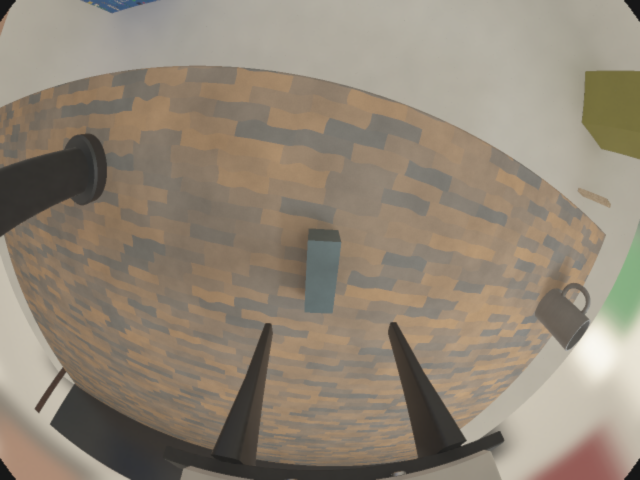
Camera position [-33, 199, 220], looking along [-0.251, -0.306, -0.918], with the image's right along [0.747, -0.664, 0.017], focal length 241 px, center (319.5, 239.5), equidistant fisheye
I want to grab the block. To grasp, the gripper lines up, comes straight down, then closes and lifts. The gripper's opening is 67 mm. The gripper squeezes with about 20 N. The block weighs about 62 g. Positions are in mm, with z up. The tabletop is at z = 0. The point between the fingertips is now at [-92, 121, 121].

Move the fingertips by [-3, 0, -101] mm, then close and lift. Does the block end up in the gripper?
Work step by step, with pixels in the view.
Open fingertips: [286, 253] and [358, 253]
Their height above the table: 21 mm
Way in: clear.
The fingers overlap it by 9 mm from their tips.
Width at the pads: 29 mm
Once gripped, the pads press on it head-on.
Weight: about 62 g
Center of mass: [320, 272], 24 mm horizontally from the middle of where it's gripped
The pads can hold that.
Answer: Yes

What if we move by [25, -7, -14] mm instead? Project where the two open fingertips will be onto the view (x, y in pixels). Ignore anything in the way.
[312, 298] and [420, 295]

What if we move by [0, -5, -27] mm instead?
[283, 304] and [383, 303]

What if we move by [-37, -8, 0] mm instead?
[245, 358] and [347, 361]

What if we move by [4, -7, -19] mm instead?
[288, 310] and [391, 309]
